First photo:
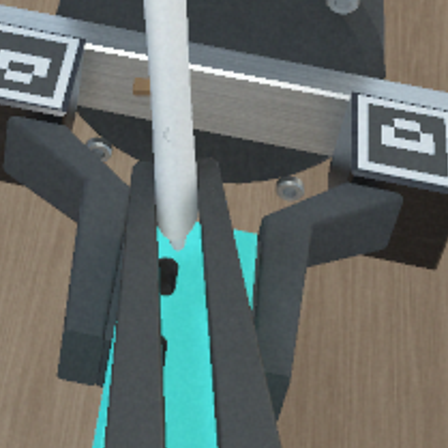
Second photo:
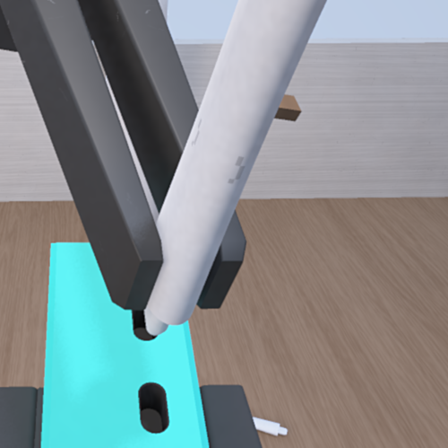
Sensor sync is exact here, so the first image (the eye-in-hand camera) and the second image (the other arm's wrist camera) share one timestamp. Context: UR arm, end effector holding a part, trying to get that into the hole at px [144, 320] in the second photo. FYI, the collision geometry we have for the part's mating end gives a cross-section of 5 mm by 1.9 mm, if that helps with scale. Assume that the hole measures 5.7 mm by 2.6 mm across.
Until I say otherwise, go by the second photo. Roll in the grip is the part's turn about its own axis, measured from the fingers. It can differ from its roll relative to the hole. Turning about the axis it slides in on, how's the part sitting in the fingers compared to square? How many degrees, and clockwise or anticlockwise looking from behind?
9 degrees clockwise

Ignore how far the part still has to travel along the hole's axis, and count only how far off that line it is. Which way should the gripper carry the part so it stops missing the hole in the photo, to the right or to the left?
It should carry it to the left.

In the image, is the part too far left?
No

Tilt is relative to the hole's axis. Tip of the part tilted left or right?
Left

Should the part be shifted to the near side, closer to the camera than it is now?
No

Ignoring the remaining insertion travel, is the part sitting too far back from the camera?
No.
